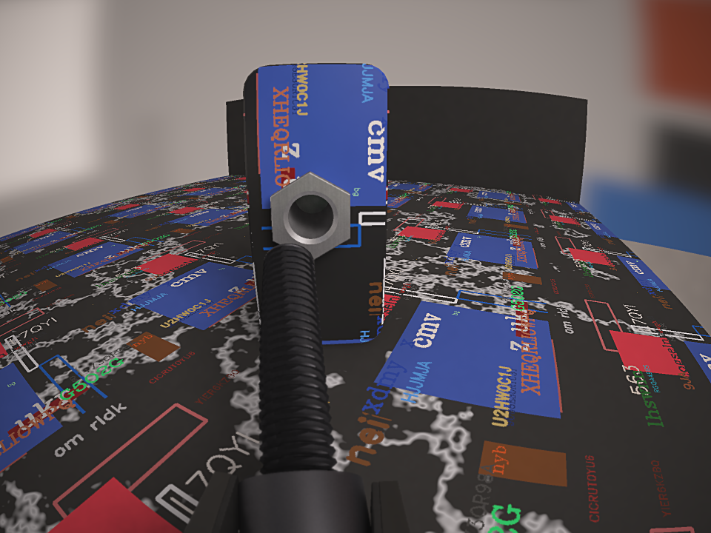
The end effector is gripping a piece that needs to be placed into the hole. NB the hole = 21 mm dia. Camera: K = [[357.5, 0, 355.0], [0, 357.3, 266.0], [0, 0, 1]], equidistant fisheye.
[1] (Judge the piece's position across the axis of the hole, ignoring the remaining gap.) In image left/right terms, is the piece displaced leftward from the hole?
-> Yes
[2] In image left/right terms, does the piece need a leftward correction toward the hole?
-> No
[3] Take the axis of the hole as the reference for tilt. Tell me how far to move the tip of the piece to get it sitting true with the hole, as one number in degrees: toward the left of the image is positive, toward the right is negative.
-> -3°
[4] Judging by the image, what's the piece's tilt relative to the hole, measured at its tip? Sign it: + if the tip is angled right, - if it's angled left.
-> -3°
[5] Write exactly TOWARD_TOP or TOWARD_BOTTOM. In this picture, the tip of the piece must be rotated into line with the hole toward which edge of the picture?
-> TOWARD_BOTTOM
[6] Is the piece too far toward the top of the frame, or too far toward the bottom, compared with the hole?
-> Too far toward the bottom
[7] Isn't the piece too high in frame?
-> No
